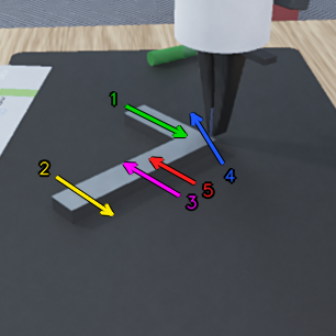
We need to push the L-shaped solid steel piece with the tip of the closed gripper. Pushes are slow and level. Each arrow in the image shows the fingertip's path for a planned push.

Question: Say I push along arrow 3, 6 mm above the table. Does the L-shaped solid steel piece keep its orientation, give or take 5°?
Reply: No
